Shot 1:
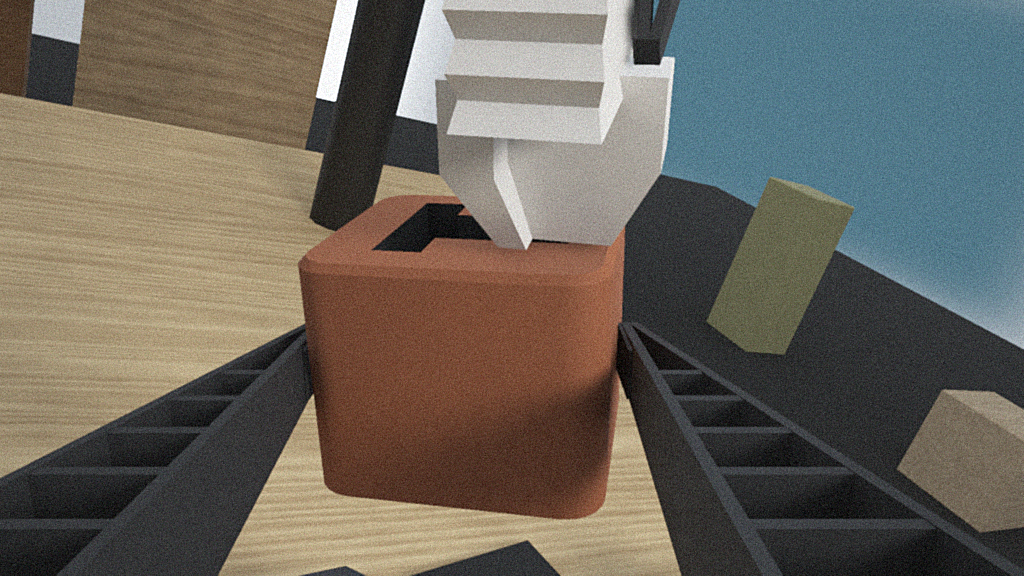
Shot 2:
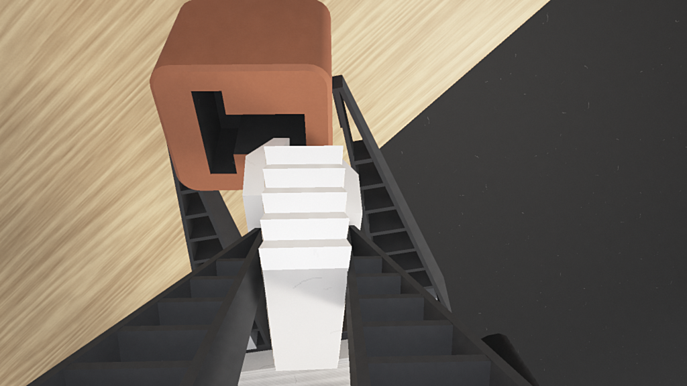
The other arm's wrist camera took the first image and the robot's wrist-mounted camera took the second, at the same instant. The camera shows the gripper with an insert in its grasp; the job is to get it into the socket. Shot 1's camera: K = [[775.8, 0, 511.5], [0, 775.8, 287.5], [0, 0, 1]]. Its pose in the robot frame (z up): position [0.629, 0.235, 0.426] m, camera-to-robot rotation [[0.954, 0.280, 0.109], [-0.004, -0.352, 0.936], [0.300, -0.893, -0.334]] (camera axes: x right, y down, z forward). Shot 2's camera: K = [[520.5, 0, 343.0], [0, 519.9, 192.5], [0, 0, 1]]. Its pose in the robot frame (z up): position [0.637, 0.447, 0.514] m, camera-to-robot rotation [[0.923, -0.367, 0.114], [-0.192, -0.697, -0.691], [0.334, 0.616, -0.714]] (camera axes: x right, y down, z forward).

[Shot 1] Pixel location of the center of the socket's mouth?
(485, 227)

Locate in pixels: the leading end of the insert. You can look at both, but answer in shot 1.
(561, 231)

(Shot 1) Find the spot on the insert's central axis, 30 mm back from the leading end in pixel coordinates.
(567, 31)

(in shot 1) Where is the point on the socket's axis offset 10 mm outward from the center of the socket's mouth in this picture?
(483, 168)

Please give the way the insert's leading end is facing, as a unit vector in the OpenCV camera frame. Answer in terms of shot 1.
[0.00, 0.89, 0.46]

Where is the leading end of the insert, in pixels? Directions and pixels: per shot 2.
(303, 157)

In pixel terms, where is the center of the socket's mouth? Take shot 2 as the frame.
(253, 134)

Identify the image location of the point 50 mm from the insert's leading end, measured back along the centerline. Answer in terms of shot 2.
(306, 315)

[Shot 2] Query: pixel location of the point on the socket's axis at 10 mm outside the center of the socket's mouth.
(250, 157)

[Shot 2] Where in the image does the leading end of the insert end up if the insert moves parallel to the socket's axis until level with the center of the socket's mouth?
(303, 153)

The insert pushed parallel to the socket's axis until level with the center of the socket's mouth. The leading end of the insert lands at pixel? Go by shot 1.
(561, 243)

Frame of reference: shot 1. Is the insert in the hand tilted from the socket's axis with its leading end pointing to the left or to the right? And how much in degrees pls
Left, 1 degree

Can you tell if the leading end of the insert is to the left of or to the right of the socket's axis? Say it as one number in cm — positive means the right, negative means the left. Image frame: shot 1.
1.2

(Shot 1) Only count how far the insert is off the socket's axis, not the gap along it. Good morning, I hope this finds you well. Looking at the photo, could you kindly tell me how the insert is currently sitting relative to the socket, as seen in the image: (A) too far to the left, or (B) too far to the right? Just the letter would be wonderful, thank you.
B

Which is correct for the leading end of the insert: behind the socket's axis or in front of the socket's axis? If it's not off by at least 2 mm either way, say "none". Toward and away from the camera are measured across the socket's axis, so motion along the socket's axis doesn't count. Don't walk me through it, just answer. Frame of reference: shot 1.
In front

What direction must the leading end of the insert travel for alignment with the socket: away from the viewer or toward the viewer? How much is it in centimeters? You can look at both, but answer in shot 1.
Away, 0.9 cm

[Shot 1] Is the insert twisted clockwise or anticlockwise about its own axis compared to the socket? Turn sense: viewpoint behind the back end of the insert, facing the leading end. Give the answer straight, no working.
Clockwise

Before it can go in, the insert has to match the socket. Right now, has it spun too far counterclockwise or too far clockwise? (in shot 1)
clockwise

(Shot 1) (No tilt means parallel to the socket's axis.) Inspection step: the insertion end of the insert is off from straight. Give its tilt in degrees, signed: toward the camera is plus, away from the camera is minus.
-7°

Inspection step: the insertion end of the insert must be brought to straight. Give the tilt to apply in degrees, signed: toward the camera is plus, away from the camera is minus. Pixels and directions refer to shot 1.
7°

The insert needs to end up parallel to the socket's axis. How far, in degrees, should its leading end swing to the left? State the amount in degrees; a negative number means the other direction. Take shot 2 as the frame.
-3

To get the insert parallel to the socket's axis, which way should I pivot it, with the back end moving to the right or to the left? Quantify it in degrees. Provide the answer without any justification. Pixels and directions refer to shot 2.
Left, 3 degrees

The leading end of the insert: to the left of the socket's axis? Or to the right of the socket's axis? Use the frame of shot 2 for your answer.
Right

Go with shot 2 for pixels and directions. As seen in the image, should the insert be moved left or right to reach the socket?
Left
